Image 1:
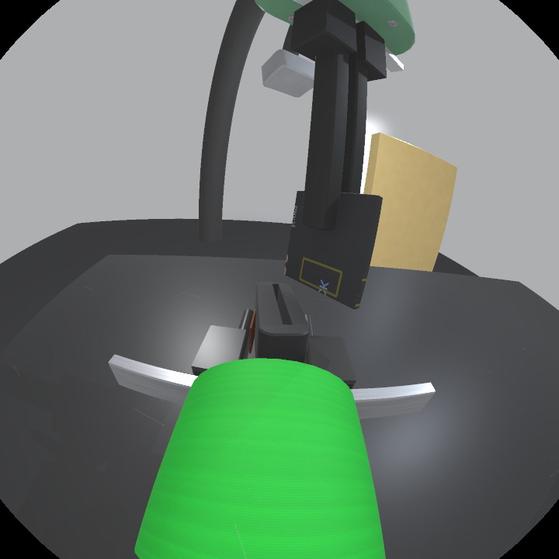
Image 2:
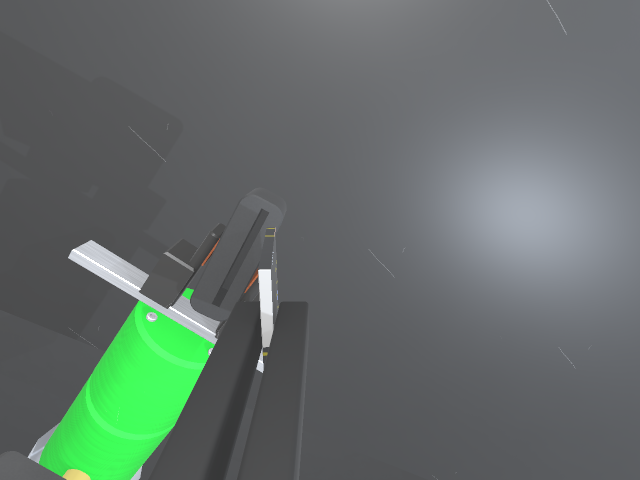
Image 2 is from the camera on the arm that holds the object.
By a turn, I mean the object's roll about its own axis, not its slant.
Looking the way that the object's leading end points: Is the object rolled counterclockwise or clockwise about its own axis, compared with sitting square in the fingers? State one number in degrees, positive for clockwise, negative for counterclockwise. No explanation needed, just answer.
0
